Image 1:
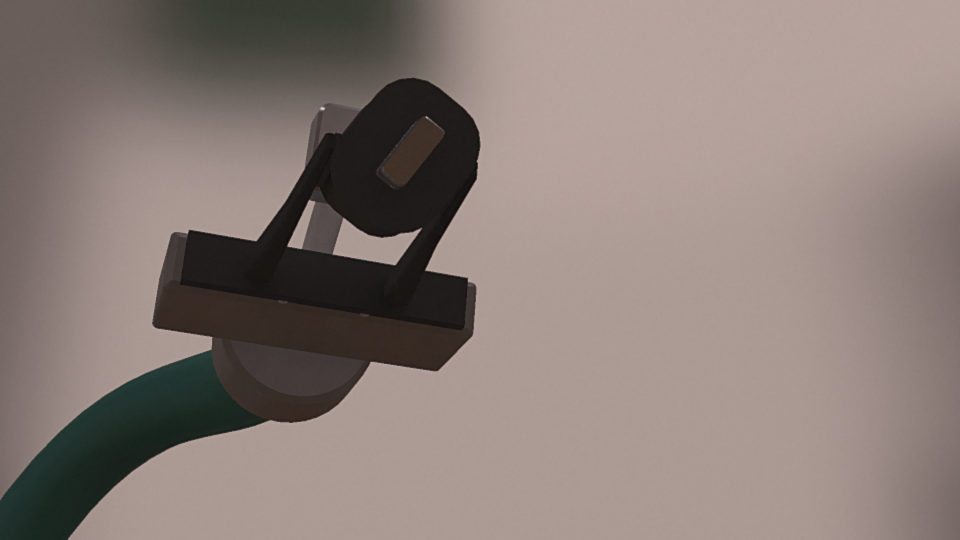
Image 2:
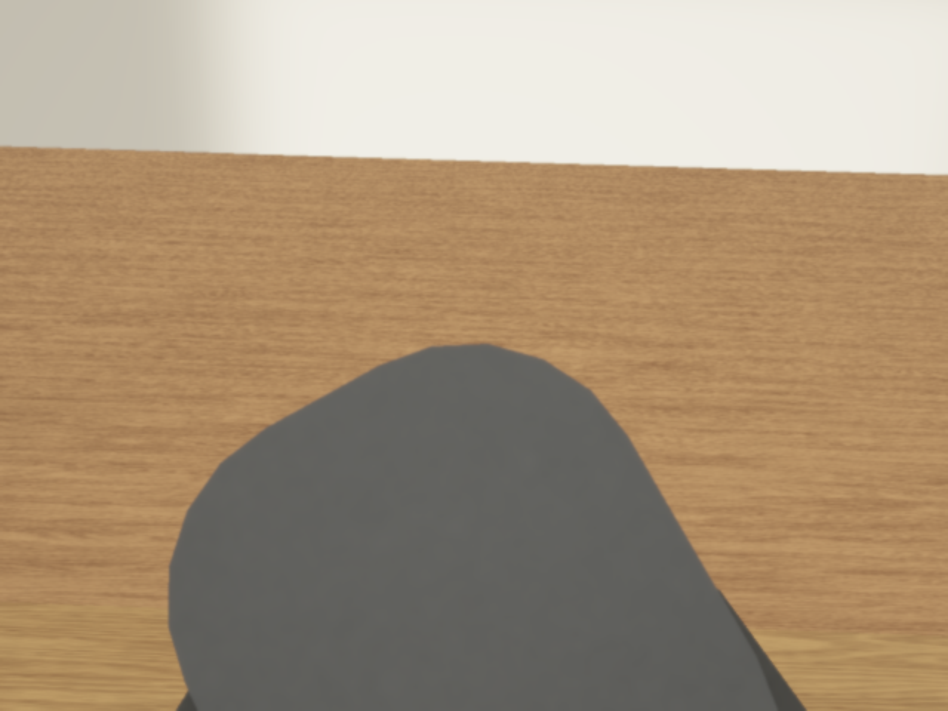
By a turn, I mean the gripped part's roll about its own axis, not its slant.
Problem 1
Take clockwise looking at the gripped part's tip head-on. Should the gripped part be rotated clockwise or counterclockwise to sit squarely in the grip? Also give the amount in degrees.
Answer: 28.8 deg counterclockwise
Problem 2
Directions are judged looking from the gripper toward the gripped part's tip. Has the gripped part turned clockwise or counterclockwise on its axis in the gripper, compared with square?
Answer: counterclockwise
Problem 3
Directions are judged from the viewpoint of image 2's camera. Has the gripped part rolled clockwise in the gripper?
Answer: no
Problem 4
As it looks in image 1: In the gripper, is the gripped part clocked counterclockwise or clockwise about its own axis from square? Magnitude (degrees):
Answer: 28.8 deg clockwise
